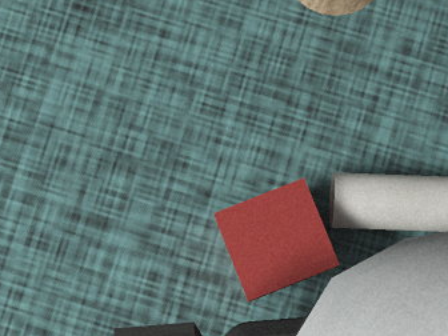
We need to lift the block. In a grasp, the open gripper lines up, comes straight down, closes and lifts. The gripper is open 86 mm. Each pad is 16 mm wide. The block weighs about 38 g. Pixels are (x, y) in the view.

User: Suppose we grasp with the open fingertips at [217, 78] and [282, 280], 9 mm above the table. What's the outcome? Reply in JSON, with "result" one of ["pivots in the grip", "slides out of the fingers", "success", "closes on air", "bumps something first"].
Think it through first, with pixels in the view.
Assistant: Way in: a finger hits the block at [303, 273].
Answer: {"result": "bumps something first"}
